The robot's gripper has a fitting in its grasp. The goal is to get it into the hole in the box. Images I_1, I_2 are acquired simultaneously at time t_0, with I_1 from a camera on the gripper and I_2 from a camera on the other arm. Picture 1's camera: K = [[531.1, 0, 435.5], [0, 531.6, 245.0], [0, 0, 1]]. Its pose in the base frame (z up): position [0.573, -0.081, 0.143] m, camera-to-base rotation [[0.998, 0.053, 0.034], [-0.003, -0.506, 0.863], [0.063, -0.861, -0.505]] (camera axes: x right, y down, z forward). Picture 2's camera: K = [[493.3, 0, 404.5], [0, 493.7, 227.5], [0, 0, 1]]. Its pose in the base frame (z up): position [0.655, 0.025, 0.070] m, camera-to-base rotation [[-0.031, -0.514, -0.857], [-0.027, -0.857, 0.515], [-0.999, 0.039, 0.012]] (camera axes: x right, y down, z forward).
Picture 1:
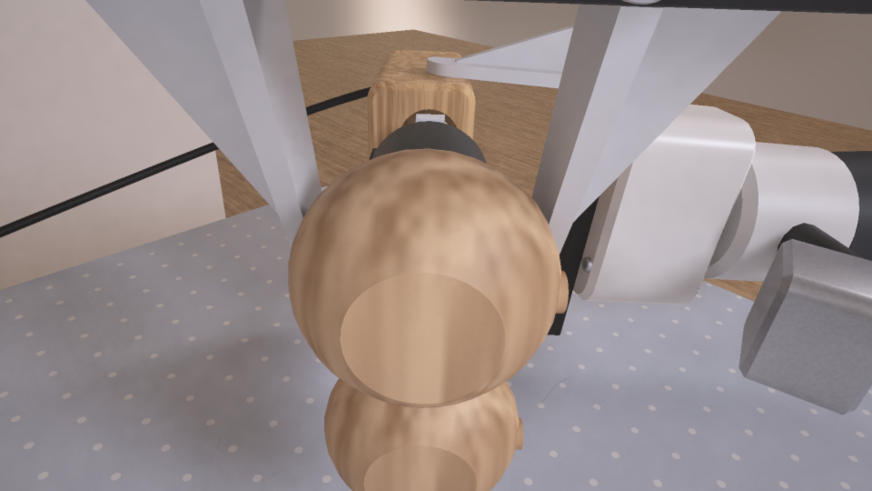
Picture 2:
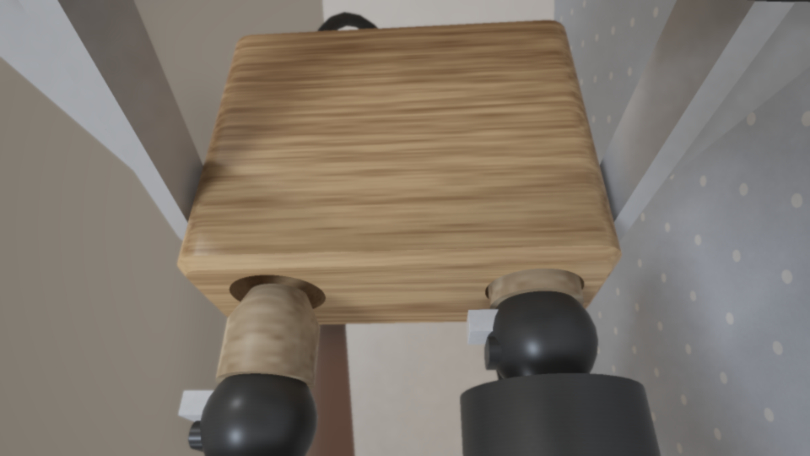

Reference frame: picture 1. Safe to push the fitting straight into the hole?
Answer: Yes. It's lined up and straight, so push it straight in.
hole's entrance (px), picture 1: [429, 139]
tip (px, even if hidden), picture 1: [429, 140]
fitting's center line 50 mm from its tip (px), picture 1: [427, 219]
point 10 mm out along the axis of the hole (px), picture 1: [428, 151]
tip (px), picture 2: [278, 295]
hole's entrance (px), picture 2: [278, 295]
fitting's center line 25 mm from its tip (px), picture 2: [256, 449]
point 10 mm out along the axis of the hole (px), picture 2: [270, 350]
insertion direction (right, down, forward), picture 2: [0.00, -0.86, 0.51]
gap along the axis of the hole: 0.2 mm
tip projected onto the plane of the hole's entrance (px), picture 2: [278, 294]
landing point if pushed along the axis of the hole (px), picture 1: [429, 140]
